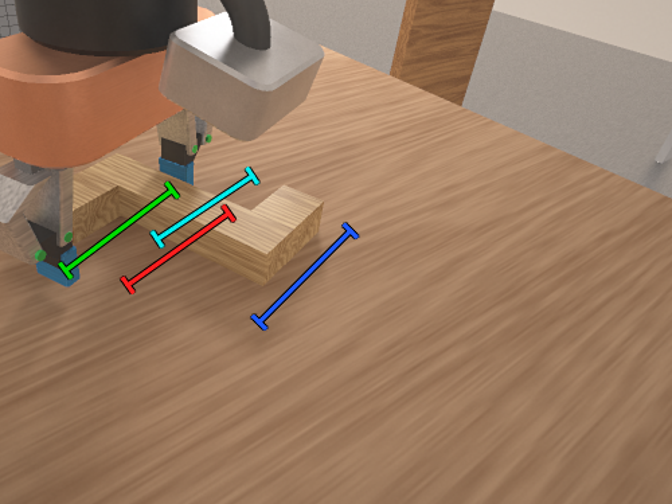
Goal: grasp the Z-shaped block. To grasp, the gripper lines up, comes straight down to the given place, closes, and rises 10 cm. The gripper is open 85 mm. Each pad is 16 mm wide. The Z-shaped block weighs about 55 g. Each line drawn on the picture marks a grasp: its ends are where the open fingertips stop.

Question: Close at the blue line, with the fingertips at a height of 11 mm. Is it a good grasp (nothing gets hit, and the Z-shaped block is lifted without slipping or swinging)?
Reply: No
